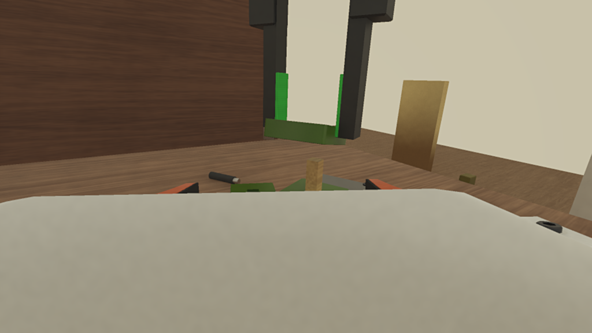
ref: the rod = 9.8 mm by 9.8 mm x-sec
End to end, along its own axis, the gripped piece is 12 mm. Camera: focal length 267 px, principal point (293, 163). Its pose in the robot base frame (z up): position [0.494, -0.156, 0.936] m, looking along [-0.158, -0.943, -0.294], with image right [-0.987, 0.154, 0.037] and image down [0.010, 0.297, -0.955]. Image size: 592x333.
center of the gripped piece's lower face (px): (306, 140)
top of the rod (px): (315, 159)
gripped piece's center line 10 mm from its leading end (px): (308, 126)
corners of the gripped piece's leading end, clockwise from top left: (262, 136), (293, 138), (346, 145), (323, 144)
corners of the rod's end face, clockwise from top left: (306, 159), (312, 157), (323, 159), (318, 162)
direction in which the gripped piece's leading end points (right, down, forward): [-0.12, 0.99, 0.12]
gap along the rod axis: 17.1 mm
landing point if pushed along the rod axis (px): (305, 163)

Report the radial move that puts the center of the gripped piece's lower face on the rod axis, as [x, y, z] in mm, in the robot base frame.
[-10.3, -10.7, 0.0]

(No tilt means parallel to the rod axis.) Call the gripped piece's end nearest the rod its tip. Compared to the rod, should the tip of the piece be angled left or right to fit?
Right.

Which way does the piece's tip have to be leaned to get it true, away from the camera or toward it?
Away

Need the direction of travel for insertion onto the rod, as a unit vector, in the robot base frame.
[0.00, 0.00, -1.00]

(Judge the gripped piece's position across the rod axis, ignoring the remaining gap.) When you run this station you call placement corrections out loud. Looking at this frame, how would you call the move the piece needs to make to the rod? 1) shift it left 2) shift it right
2

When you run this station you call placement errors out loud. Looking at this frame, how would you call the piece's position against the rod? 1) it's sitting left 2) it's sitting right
1

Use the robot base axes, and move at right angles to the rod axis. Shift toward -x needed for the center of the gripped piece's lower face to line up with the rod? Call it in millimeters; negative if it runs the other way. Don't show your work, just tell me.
10.3

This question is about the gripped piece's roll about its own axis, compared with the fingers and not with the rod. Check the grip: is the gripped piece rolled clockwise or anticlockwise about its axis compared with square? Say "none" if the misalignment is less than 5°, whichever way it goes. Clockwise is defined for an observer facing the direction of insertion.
none

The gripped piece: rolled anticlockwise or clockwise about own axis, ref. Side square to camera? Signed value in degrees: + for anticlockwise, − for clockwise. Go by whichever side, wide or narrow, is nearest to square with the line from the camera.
-25

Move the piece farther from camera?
Yes

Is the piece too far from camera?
No
